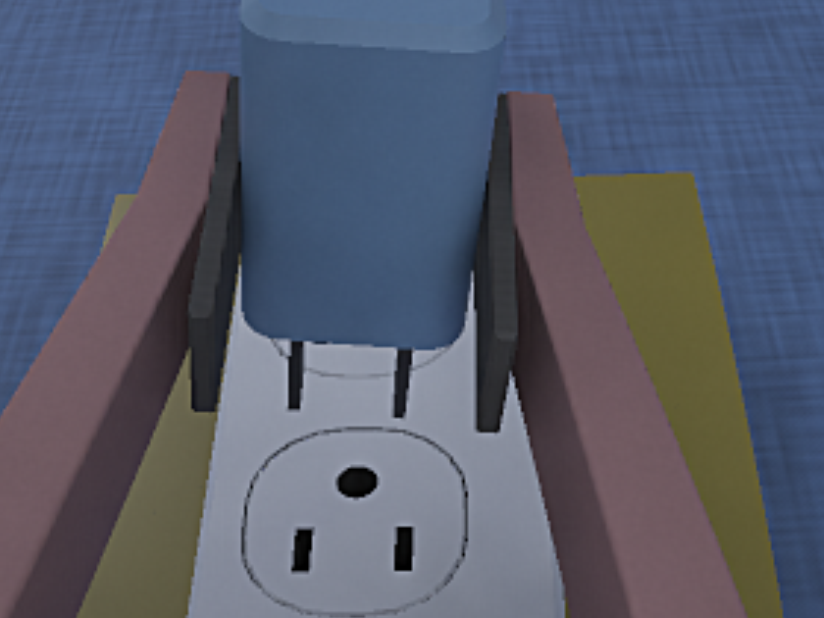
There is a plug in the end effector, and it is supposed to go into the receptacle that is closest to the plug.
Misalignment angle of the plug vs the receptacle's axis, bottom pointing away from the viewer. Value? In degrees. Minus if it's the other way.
4
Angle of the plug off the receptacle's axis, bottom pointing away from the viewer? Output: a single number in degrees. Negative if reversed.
4
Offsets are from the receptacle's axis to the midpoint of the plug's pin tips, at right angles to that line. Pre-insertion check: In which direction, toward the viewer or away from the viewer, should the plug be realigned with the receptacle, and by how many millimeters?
Toward the viewer, 11.3 mm
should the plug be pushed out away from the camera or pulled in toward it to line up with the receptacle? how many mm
pulled in toward the camera, 11.3 mm
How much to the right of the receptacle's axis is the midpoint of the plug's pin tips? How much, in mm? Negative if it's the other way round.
1.5
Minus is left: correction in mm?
-1.5 mm
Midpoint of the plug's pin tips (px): (349, 365)
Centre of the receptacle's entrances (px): (355, 517)
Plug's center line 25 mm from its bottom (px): (360, 217)
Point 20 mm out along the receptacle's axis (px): (342, 410)
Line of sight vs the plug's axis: 42°
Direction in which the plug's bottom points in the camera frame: [0.01, 0.74, 0.67]
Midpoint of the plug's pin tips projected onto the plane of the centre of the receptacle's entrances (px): (358, 450)
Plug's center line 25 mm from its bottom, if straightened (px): (332, 210)
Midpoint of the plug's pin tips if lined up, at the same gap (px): (345, 433)
